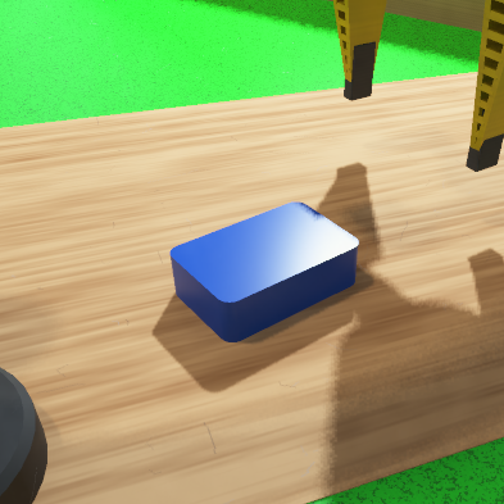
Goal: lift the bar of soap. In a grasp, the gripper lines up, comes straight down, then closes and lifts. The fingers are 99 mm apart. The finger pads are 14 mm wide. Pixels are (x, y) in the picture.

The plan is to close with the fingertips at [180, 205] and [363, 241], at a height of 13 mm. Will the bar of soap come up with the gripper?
No.
